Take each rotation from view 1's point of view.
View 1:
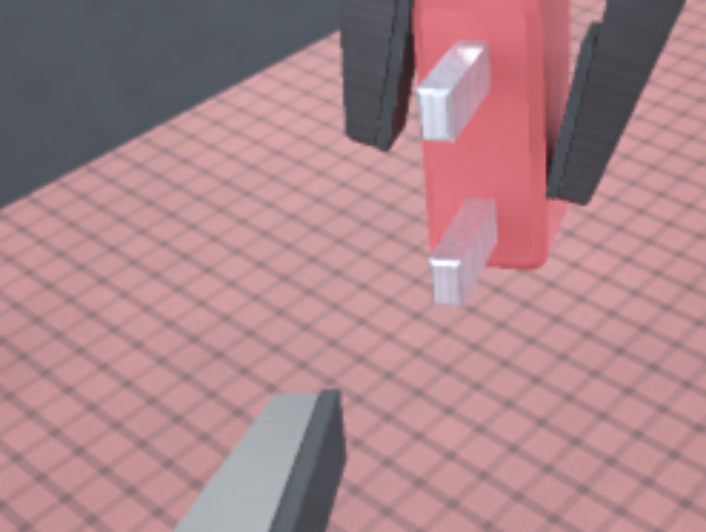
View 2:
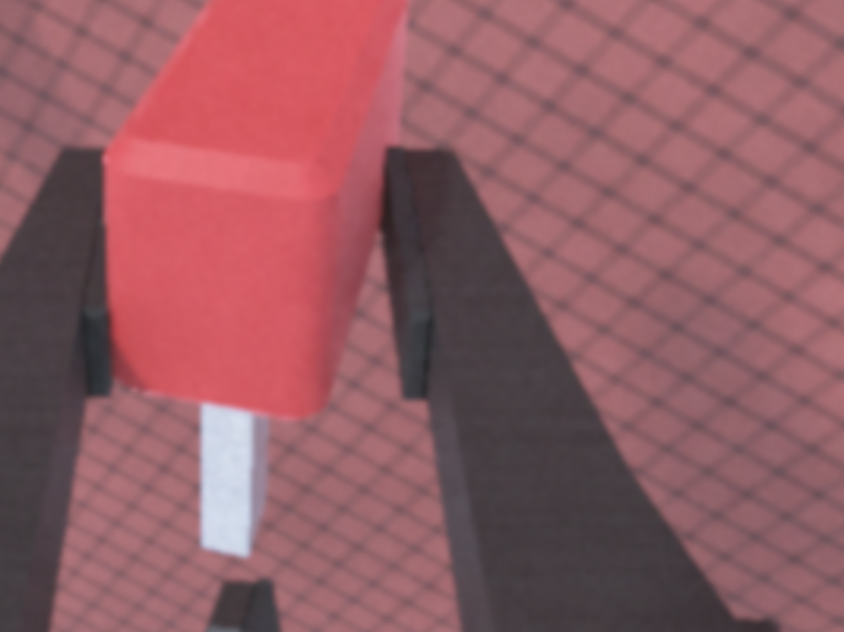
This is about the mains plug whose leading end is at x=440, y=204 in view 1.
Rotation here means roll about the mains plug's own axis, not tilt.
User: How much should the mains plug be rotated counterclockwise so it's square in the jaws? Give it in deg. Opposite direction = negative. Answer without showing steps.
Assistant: -14
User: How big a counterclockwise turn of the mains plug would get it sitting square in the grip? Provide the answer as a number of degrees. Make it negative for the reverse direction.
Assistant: -14
